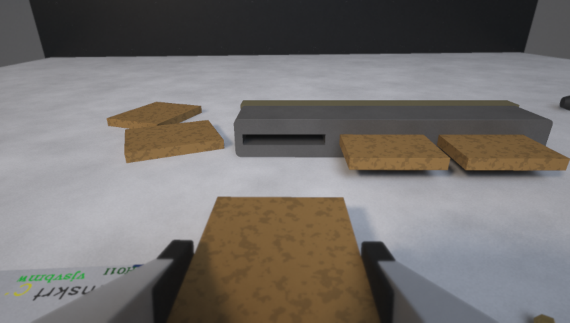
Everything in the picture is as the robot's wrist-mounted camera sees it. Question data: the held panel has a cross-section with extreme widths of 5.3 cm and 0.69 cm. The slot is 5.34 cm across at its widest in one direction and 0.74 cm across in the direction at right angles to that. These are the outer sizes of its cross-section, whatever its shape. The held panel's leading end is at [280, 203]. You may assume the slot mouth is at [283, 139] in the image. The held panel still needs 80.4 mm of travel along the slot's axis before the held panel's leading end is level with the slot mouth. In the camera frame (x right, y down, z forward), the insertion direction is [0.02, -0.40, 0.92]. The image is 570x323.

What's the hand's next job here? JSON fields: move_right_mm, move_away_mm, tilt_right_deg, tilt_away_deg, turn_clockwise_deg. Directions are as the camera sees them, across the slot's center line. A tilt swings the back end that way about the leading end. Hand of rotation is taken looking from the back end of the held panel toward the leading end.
{"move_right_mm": 0.1, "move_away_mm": 0.0, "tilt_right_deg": 0, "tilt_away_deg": 0, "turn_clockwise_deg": 0}

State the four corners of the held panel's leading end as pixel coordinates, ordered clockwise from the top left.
[217, 196], [343, 197], [342, 211], [218, 210]

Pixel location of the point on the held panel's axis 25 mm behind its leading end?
[278, 239]

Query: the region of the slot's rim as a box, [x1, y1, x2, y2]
[242, 134, 325, 145]

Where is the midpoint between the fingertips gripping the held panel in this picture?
[277, 262]

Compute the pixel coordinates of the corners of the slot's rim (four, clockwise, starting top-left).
[242, 134], [325, 134], [325, 145], [242, 144]

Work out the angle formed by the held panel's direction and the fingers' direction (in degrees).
15

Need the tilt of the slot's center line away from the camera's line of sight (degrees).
20

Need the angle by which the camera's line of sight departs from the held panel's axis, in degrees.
31

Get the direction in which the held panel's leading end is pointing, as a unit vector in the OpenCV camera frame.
[0.02, -0.40, 0.92]

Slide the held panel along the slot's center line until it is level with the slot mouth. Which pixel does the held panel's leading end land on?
[283, 139]

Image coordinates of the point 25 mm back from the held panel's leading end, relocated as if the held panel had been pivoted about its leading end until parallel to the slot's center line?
[278, 239]
